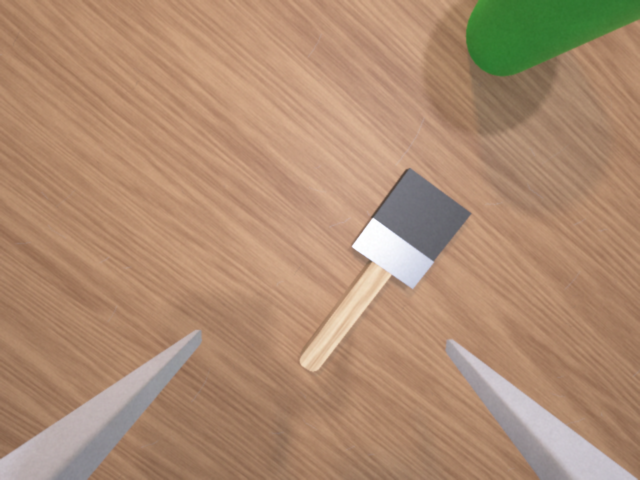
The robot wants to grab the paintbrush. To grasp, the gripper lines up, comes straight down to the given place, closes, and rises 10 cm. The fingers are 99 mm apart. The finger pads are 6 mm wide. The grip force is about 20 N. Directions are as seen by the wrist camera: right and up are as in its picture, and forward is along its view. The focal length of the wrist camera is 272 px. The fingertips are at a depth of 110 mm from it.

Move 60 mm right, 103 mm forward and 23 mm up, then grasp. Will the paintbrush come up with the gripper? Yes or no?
Yes

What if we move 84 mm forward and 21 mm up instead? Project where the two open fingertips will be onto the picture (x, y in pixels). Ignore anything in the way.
[252, 265] and [391, 269]

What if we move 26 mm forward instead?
[223, 317] and [422, 325]

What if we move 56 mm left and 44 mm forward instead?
[136, 308] and [310, 315]

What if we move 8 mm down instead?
[201, 356] and [446, 365]
